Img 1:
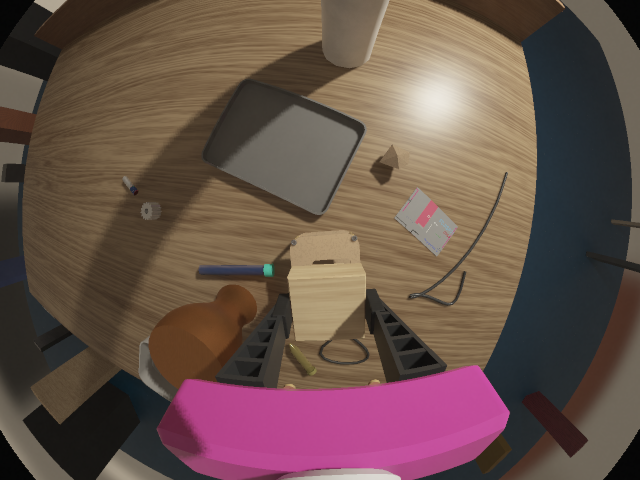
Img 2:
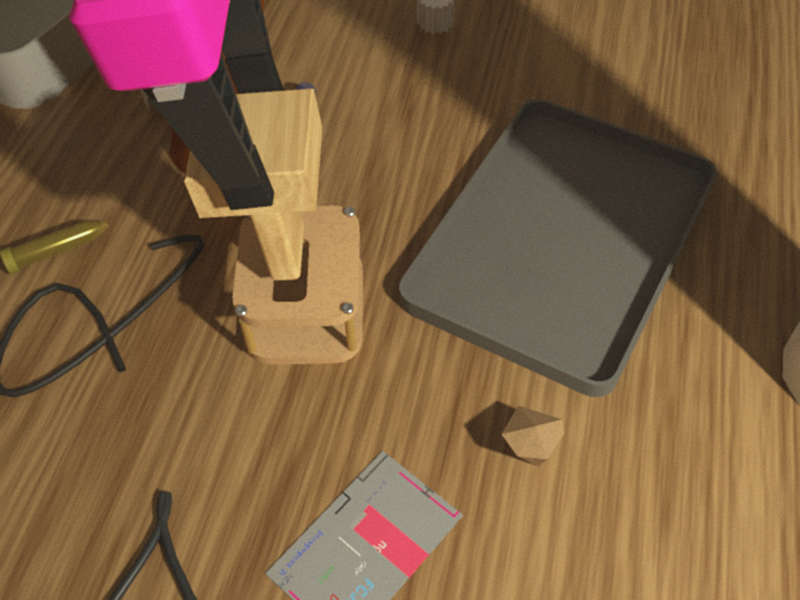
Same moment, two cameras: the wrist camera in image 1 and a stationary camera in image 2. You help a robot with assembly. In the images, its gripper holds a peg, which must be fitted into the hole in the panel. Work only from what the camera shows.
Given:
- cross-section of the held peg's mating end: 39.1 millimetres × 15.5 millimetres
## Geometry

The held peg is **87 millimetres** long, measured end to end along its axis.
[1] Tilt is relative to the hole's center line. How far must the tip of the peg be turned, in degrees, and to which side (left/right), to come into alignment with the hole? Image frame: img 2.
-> 4 degrees, left
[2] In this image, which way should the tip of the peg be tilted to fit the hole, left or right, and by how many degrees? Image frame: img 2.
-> Left, 4 degrees
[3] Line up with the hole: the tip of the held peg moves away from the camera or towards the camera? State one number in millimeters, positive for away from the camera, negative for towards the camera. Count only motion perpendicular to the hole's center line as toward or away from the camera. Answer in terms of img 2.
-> -5
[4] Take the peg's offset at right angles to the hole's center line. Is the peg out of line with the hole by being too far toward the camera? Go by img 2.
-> No
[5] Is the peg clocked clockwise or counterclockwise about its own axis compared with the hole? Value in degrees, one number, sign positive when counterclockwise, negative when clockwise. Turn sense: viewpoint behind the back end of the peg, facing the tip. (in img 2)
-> -1
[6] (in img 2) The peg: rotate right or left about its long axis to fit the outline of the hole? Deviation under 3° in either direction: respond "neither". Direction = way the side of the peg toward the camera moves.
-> neither
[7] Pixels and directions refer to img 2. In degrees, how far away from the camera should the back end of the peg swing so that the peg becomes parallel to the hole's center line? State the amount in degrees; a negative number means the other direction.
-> -2
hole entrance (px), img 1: [331, 267]
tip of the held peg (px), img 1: [327, 270]
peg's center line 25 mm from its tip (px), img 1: [327, 279]
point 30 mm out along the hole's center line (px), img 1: [332, 275]
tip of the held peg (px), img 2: [287, 250]
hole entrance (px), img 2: [290, 269]
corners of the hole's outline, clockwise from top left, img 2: [274, 238], [309, 238], [306, 301], [269, 302]
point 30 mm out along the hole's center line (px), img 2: [283, 234]
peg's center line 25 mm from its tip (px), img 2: [278, 220]
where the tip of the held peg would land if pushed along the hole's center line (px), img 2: [290, 262]
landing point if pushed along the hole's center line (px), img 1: [327, 268]
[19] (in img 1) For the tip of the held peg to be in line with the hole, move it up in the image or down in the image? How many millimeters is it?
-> 1 mm up
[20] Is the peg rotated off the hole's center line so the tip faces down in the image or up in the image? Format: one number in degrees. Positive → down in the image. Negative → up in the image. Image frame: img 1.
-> -5
